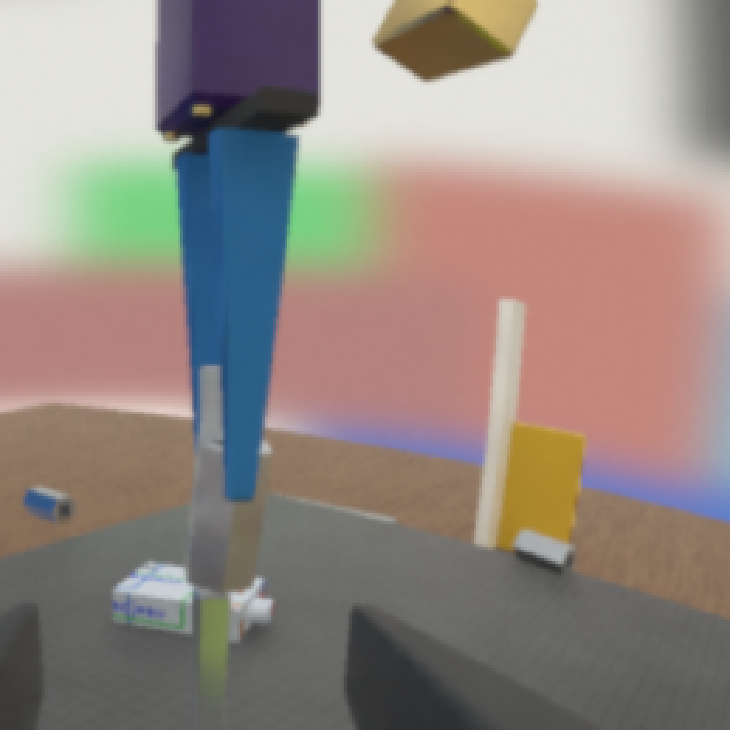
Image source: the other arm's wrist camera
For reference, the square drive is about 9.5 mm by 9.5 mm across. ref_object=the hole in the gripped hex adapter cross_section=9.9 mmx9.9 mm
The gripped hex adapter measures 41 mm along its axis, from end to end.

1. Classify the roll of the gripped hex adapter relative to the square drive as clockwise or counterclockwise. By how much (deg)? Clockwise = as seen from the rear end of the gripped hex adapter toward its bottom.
Counterclockwise, 22°

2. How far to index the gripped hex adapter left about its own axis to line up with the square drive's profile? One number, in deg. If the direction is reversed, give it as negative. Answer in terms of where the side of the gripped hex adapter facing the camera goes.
+22

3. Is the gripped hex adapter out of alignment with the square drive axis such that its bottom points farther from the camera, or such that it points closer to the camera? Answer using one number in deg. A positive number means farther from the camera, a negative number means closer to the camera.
+5

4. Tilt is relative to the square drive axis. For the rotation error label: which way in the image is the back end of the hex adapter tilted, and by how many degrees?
Right, 4°

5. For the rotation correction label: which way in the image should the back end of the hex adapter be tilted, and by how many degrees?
Left, 4°

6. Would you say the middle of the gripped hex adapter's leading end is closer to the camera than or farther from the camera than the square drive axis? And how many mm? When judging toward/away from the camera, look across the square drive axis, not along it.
Unclear from this view: probably between 1 mm closer and 9 mm farther. A closer look or another angle would help.

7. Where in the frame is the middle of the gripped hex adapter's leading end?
[218, 578]

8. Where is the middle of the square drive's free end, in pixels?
[211, 590]

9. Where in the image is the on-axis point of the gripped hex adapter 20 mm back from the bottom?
[225, 514]

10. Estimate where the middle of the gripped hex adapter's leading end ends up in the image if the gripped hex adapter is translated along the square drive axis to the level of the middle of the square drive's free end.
[217, 590]

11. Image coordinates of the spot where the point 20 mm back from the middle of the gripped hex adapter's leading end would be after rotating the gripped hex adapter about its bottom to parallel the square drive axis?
[220, 512]
